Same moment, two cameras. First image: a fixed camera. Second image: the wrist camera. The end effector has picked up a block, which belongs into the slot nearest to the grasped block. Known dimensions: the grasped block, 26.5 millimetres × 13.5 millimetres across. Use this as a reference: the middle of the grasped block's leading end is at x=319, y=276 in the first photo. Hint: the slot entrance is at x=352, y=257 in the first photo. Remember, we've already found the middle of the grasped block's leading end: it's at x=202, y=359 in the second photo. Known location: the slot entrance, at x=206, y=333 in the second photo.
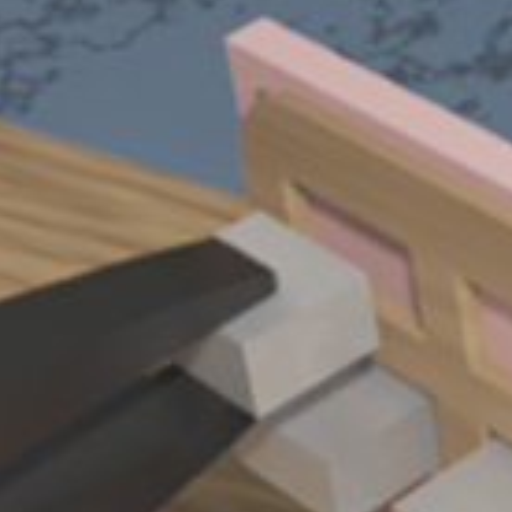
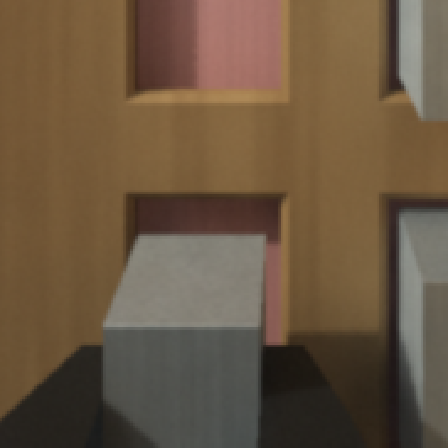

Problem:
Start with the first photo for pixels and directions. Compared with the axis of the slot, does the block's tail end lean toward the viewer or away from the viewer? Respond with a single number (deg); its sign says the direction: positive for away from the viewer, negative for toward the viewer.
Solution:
0
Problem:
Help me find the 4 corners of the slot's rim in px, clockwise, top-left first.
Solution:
x=285, y=181, x=405, y=249, x=420, y=336, x=301, y=265
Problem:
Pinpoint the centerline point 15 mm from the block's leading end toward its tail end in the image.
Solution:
x=239, y=323
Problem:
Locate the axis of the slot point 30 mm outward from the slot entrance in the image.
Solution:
x=192, y=350
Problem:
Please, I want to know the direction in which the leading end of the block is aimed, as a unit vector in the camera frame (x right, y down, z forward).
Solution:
[0.68, -0.43, 0.60]
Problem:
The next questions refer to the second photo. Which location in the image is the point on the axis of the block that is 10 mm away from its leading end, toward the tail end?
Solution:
x=194, y=406
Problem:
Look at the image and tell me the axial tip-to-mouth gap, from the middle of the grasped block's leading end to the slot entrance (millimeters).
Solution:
6.4
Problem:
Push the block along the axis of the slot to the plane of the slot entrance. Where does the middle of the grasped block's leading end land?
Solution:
x=206, y=333
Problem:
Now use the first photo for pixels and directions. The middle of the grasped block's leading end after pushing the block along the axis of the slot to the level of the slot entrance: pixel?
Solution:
x=352, y=257
